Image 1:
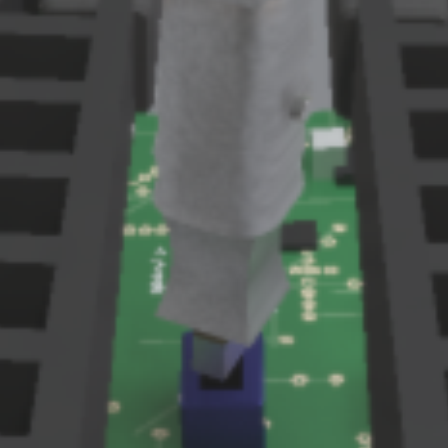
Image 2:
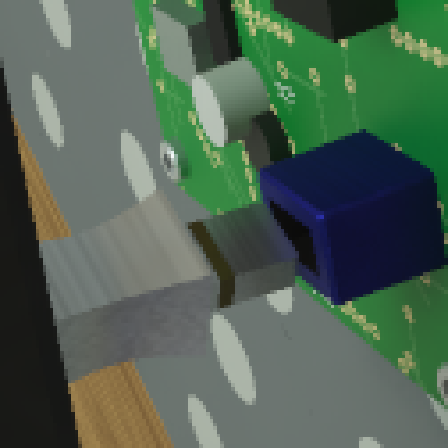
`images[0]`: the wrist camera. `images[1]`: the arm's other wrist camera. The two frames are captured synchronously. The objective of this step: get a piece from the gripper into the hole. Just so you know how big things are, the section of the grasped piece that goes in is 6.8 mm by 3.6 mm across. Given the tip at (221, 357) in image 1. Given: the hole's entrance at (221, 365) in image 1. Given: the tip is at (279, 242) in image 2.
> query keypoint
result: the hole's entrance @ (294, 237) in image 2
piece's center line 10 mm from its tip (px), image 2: (159, 279)
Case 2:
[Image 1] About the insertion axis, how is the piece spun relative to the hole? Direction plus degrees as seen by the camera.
CW 24°
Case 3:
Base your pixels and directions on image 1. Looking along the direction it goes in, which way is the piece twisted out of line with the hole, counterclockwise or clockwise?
It's twisted 24° clockwise out of line.
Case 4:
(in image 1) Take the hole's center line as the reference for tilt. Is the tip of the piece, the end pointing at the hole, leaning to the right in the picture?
No
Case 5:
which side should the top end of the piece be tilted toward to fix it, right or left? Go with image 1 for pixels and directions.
left
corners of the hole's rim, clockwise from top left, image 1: (201, 341), (243, 340), (243, 390), (199, 390)
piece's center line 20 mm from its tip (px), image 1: (227, 212)
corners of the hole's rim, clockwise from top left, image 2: (268, 197), (310, 229), (319, 278), (278, 244)
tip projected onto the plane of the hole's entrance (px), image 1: (221, 364)
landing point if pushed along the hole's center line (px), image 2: (293, 237)
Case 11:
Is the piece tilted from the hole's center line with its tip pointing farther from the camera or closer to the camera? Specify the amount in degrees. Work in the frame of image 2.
2° farther
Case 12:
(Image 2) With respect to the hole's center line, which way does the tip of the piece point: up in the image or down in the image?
down
